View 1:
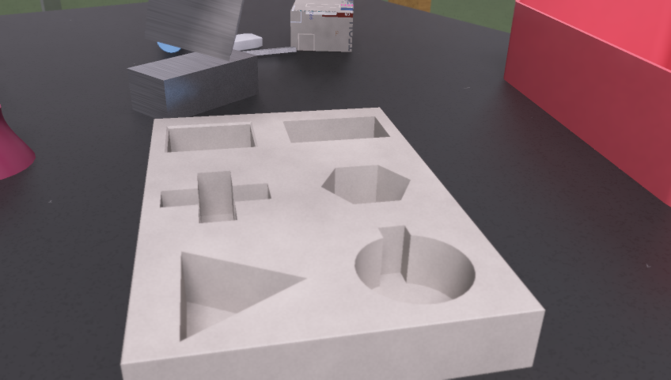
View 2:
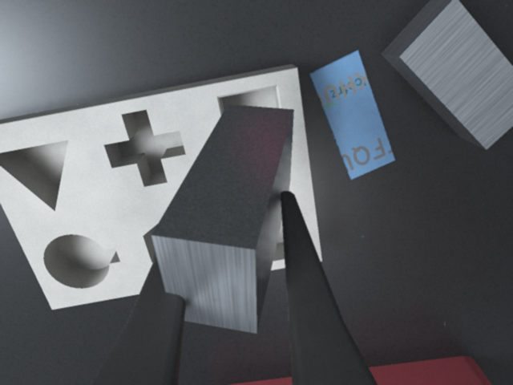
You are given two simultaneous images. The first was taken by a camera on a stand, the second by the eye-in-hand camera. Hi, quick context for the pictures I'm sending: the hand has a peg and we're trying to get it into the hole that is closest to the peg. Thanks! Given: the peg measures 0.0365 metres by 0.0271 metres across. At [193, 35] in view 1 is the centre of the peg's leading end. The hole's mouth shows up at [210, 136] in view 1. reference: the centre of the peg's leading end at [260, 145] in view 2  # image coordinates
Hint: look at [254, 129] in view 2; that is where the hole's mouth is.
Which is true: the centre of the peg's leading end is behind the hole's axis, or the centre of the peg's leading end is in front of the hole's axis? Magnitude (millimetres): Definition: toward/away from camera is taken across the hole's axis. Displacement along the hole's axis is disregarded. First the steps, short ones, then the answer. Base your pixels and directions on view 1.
View 1: leading end at [193, 35], hole at [210, 136]
View 2: leading end at [260, 145], hole at [254, 129]
Let g be the gap along the axis, d the offset away from view 1's camera, and s the offset to the right in view 1
s ≈ -4.3 mm
In view 1 it looks 45.4 mm out along the axis: 0.93 g + 0.38 d = 45.4
In view 2 it looks 1.3 mm across the axis (right is positive): 1.0 d - 0.01 s = 1.3
Solving: g = 48.3 mm, d = 1.3 mm
=> behind, 1.3 mm
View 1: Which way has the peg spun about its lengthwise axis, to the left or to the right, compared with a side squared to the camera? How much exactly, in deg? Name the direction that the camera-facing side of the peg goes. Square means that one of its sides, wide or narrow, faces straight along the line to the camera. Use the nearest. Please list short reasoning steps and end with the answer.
Across its leading end, its midline runs from [151, 23] to [233, 46]
Square to the camera, that would run from [150, 25] to [233, 44]
So it's rolled about 6° to the left
=> left, 6 deg
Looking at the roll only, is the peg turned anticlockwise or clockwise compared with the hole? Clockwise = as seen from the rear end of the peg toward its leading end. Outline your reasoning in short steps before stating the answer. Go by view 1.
Across its leading end, its midline runs from [151, 23] to [233, 46]
Matched to the hole, that would run from [150, 27] to [233, 42]
So it's rolled about 10° clockwise
=> clockwise
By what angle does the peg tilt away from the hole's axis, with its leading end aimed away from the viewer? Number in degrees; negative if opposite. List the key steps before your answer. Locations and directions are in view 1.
Leading end at [193, 35]
10 mm back along its center line: [196, 15]
If it were straight, that would be at [191, 12]
The difference has a component of 1.3 px toward the viewer
At about 0.46 px/mm, that's 1.3 / 0.46 = 2.8 mm
Its rear end leans asin(2.8 / 10) = 16° that way, so its leading end points away from the viewer
=> +16
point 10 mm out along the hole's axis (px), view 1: [209, 116]
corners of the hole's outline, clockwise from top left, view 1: [168, 126], [249, 122], [255, 146], [166, 151]
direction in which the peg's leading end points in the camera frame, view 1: [-0.30, 0.71, 0.64]
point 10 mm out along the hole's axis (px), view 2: [255, 133]
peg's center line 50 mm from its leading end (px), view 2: [232, 223]
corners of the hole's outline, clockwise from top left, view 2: [219, 97], [276, 87], [287, 158], [234, 168]
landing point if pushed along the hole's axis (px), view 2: [255, 121]
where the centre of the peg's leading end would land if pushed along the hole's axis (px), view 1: [201, 135]
